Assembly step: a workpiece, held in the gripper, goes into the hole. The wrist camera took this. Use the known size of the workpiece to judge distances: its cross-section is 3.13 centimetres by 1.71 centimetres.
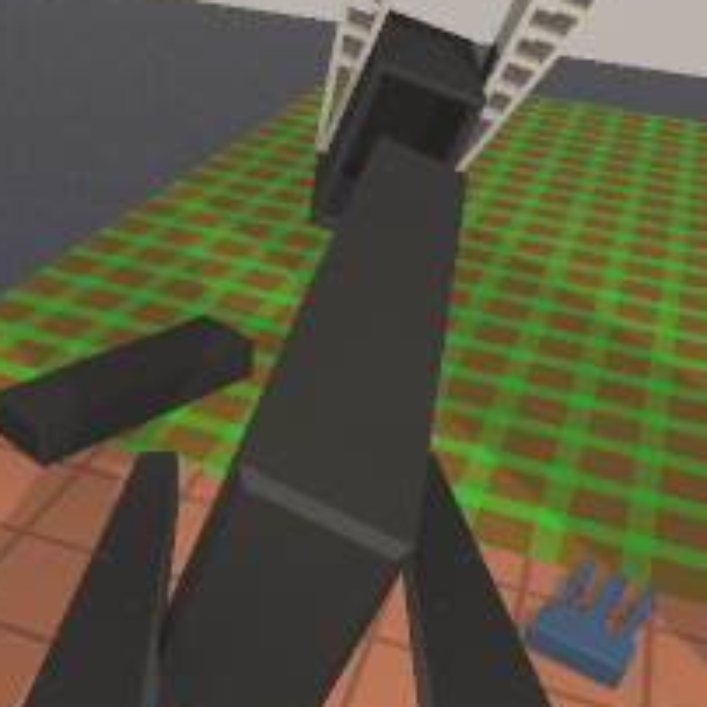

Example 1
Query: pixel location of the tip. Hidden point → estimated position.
(388, 226)
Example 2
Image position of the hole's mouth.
(395, 164)
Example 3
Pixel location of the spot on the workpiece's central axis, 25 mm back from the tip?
(371, 280)
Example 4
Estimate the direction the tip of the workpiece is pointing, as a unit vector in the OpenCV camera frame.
[0.19, -0.33, 0.92]
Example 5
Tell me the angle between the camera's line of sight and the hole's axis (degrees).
23 deg
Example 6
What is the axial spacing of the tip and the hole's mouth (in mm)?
21.6 mm
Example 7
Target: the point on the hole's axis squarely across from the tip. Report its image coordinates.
(396, 211)
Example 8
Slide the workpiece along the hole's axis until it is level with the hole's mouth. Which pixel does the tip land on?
(387, 178)
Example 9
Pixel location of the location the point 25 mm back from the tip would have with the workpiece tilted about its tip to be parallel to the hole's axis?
(389, 294)
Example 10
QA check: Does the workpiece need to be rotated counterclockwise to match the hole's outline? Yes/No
Yes
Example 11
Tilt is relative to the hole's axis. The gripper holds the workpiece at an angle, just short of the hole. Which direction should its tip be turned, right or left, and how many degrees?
Left, 7 degrees
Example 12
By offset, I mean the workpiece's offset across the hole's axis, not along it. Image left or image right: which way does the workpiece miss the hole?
Image left
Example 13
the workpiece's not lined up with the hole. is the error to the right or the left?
to the left
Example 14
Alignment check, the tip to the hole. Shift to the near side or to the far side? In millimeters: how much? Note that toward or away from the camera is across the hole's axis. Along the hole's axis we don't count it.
near side, 2.9 mm
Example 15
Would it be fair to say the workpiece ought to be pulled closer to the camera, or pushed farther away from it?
pulled
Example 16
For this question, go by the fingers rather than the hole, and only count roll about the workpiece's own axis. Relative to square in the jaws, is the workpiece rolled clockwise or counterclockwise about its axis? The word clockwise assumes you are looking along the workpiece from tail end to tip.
clockwise
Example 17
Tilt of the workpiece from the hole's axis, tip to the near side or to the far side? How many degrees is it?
far side, 6 deg
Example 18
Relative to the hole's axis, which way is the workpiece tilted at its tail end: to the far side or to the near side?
near side
